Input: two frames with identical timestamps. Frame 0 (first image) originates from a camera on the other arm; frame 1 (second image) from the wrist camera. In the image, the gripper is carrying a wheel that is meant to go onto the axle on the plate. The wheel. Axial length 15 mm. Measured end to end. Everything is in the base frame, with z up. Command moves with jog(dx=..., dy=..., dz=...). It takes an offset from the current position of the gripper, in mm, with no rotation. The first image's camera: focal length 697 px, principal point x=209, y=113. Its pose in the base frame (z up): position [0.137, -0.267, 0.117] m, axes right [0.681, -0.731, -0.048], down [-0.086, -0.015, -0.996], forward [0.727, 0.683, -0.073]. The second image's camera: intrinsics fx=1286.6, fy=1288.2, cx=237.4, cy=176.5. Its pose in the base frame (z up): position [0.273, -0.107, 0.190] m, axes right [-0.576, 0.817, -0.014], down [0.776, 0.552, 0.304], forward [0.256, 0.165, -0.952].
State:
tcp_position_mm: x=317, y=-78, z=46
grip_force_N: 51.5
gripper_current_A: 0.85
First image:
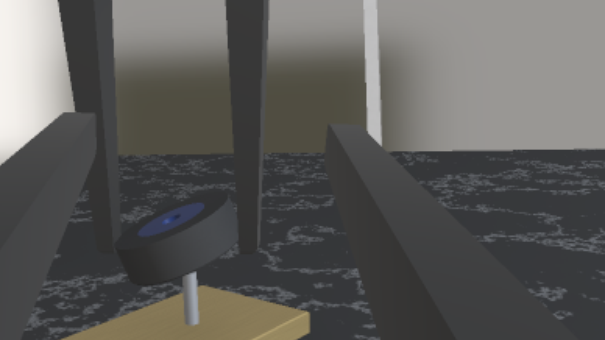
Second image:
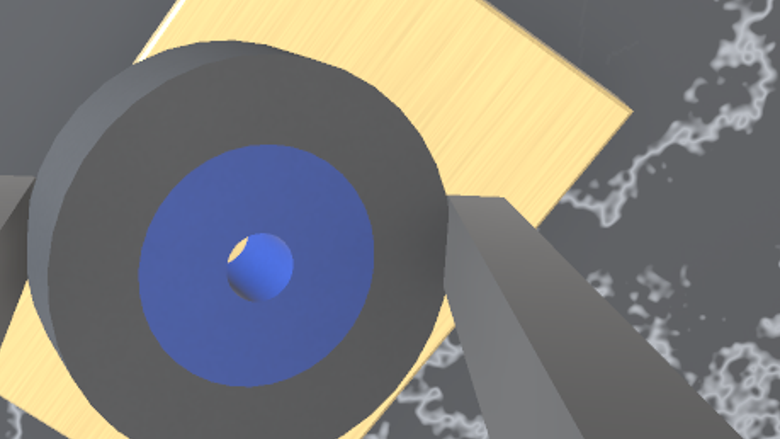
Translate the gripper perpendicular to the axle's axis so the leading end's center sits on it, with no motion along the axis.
jog(dx=14, dy=14, dz=0)
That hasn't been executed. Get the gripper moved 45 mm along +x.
jog(dx=45, dy=0, dz=0)
